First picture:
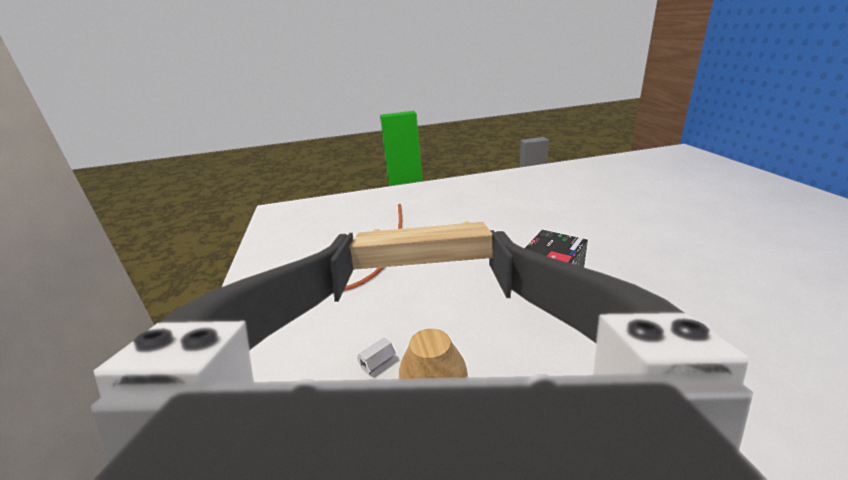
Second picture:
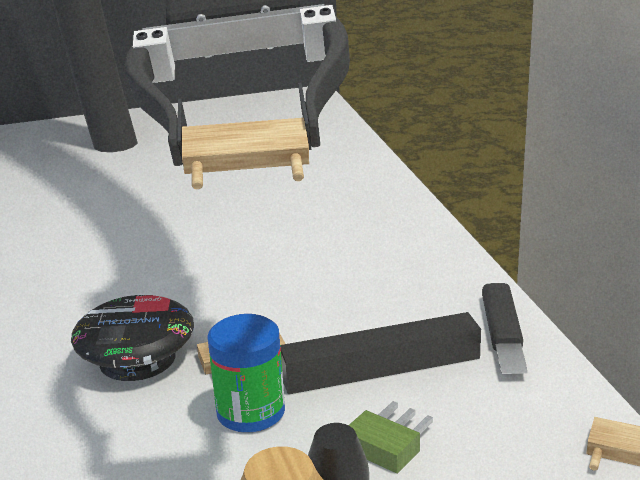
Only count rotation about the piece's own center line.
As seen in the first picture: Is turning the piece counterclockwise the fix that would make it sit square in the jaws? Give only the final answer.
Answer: No
